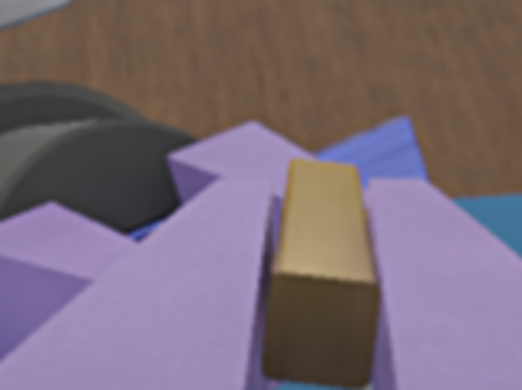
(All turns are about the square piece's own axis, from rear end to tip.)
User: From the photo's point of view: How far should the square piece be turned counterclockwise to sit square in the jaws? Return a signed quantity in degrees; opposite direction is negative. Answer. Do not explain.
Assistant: 7

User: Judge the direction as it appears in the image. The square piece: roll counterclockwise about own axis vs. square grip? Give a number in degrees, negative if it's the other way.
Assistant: -7

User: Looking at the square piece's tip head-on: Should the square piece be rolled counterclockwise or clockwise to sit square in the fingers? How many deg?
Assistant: clockwise, 7°

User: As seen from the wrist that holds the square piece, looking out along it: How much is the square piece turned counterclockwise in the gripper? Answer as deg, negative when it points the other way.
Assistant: -7
